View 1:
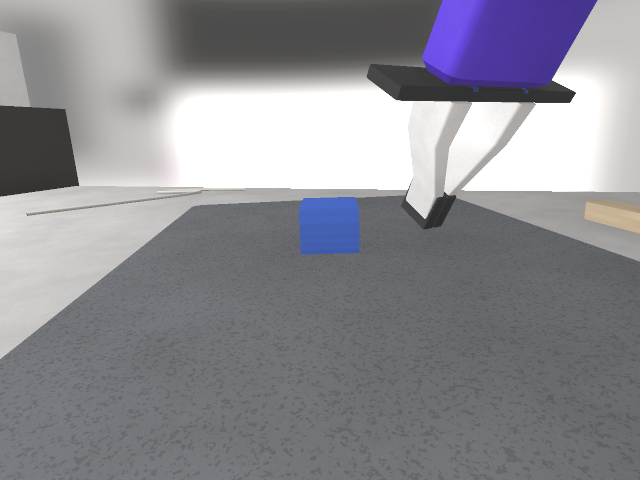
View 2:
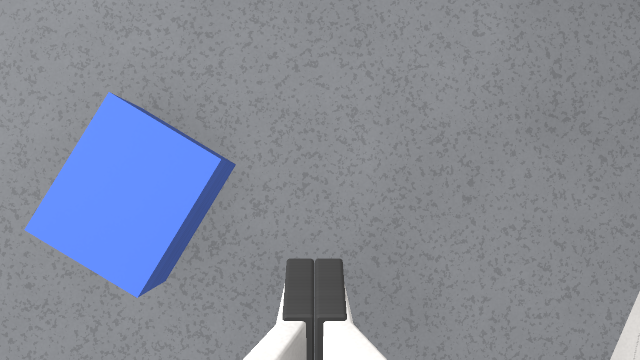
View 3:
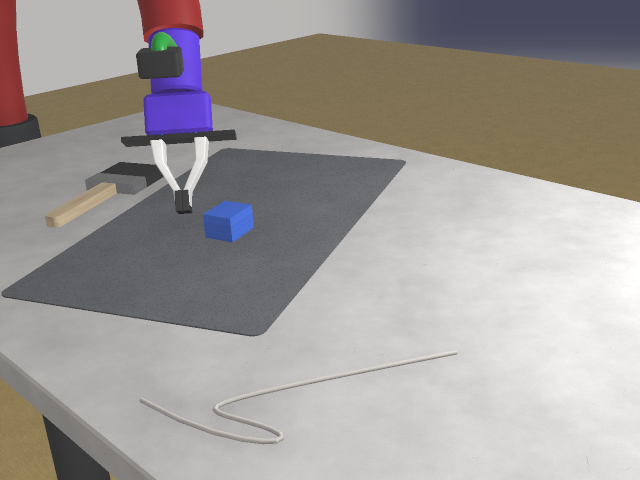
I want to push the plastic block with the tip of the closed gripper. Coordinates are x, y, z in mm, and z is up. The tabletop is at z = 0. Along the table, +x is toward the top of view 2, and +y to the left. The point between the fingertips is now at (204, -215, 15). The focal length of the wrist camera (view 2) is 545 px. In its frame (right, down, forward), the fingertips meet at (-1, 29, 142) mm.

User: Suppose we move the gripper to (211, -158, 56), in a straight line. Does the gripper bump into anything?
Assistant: No
